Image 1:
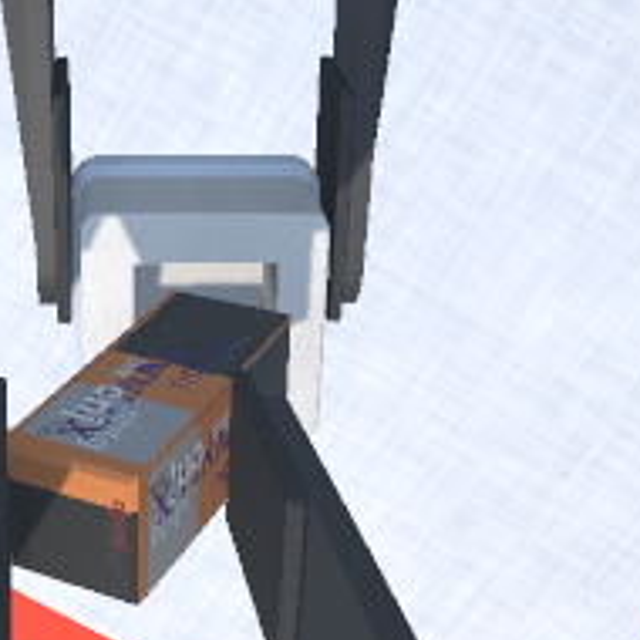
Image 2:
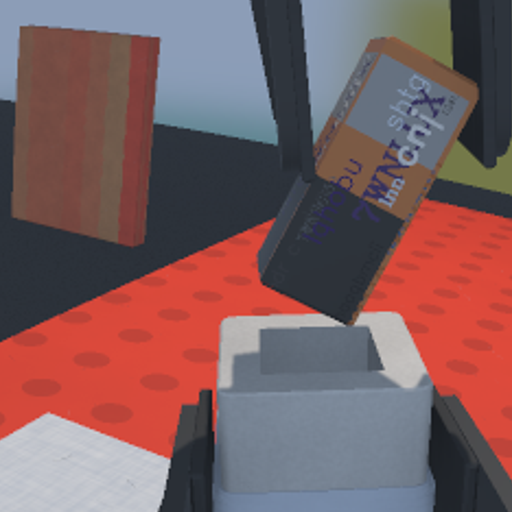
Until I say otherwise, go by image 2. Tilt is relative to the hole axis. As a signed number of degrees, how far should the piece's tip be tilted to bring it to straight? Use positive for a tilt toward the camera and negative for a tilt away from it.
-6.5°
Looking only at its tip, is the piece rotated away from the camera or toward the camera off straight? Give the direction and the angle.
Toward the camera, 6.5°
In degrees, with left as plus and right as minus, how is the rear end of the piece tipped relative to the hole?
-28.3°
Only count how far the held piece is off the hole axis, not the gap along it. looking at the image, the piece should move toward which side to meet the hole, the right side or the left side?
the right side
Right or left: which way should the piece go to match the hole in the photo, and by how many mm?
Right, 3 mm
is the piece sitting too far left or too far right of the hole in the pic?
too far left
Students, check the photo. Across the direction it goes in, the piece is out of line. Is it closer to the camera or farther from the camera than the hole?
Closer
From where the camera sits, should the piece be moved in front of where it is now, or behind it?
behind
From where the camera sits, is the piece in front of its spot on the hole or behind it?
in front
